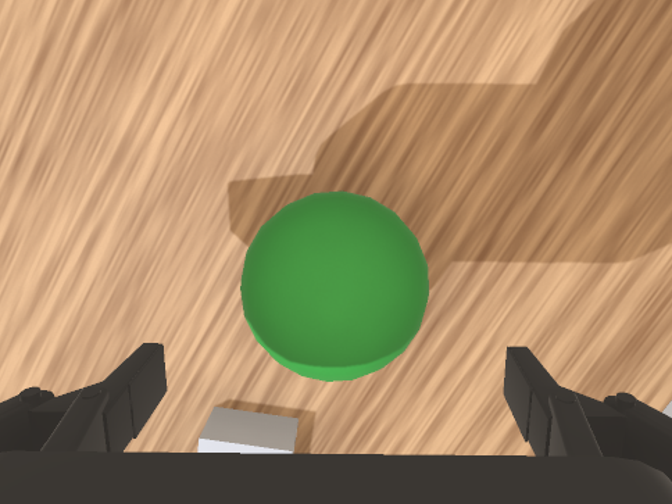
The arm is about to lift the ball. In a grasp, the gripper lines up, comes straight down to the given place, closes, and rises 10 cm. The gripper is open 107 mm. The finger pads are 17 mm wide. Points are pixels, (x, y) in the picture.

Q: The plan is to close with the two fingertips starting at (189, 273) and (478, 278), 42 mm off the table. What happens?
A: It's held firmly, and lifts cleanly.
